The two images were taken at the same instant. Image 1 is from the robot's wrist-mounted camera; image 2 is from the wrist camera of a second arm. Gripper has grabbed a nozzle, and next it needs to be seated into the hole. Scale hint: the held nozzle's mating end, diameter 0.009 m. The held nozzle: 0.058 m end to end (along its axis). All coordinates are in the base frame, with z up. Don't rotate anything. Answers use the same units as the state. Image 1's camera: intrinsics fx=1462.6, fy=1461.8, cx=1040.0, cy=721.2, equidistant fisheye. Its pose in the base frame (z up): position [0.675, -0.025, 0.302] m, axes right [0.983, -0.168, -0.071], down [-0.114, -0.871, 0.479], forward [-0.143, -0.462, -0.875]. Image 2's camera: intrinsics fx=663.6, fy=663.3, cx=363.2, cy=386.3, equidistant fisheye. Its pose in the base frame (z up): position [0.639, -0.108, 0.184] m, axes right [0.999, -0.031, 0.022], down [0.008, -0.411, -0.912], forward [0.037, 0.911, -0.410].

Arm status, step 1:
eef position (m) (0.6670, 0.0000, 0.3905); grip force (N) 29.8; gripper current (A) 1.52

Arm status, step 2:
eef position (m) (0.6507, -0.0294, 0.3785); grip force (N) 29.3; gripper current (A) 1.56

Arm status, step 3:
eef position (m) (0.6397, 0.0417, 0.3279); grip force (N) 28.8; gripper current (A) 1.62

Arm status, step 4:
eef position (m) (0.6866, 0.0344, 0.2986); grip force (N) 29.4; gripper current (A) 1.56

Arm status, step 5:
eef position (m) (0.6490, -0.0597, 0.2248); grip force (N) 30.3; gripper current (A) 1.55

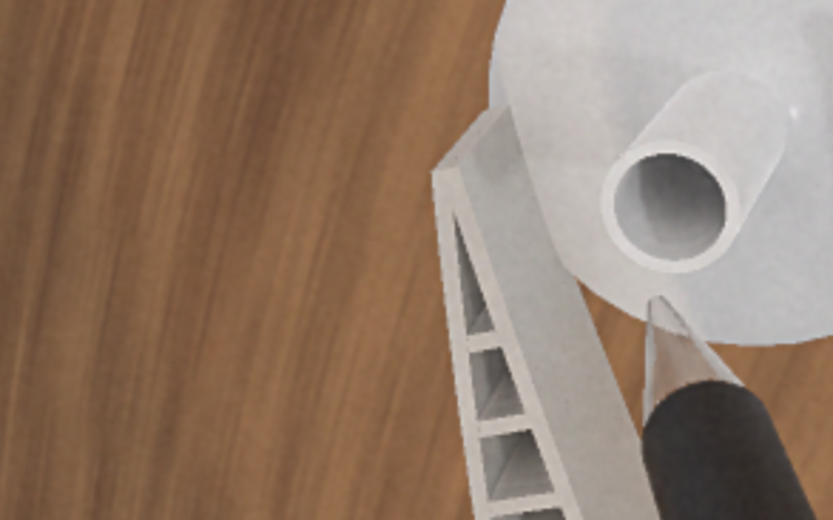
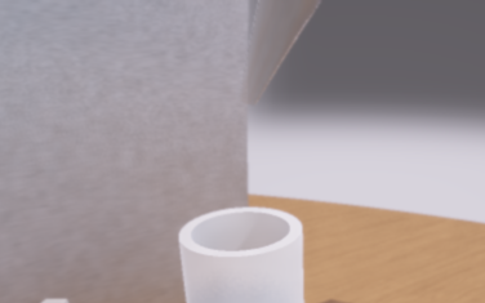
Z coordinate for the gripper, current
0.2248 m
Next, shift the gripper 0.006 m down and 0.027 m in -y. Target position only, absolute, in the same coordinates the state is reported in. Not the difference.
(0.6490, -0.0867, 0.2188)
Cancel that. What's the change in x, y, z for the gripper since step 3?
(0.0093, -0.1014, -0.1031)
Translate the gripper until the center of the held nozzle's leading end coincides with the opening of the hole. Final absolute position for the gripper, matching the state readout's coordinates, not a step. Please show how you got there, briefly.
Now at (0.6490, -0.0597, 0.2248)
Move by (-0.0019, 0.0067, -0.0141)
x: 0.6490 - 0.0019 = 0.6471
y: -0.0597 + 0.0067 = -0.0530
z: 0.2248 - 0.0141 = 0.2107
Answer: (0.6471, -0.0530, 0.2107)
